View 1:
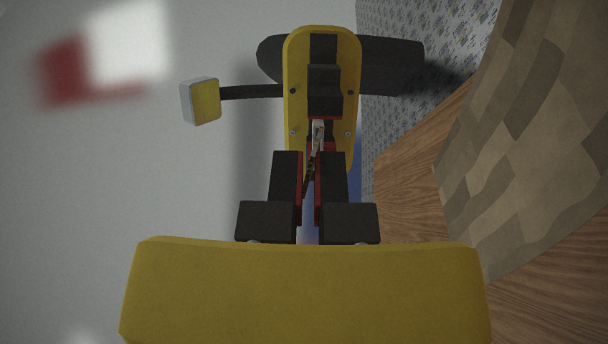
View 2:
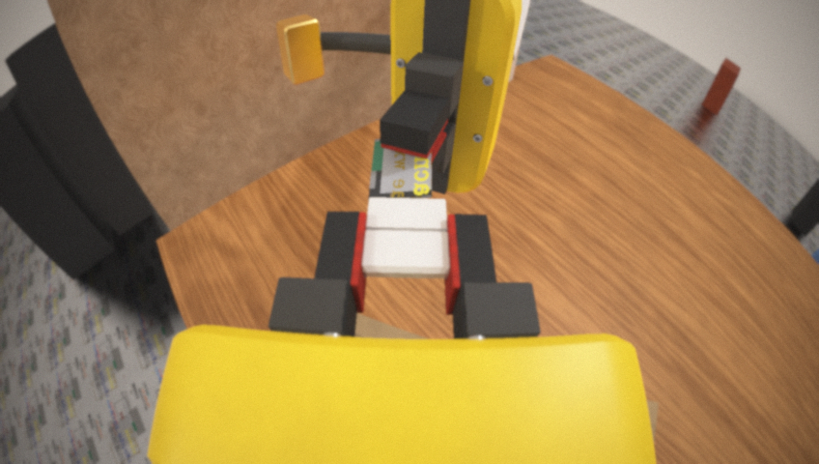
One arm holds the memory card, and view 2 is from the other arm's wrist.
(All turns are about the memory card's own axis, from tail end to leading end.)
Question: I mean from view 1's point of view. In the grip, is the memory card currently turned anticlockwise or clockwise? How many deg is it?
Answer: Clockwise, 11 degrees
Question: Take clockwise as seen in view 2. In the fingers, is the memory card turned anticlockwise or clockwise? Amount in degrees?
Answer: Anticlockwise, 11 degrees
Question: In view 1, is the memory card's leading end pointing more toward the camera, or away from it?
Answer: Away
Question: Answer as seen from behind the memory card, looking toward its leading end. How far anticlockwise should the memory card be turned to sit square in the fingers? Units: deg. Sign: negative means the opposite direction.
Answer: +11
